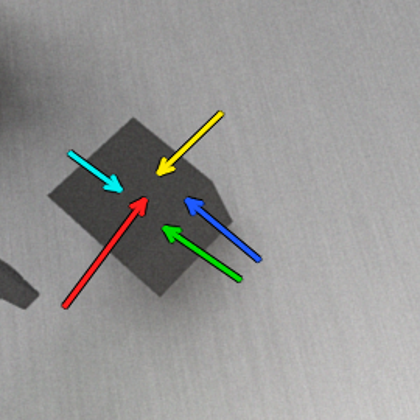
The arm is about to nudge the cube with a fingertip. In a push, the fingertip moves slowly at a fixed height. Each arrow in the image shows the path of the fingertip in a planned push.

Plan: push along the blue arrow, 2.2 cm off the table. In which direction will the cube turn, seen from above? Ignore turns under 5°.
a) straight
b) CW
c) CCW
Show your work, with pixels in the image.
The push goes from (258, 259) to (187, 200).
In the image, it goes mostly left.
The center of mass is at (146, 209).
The push's line passes above the center of mass.
Pushing left, above the center of mass, turns it counterclockwise.
Answer: c
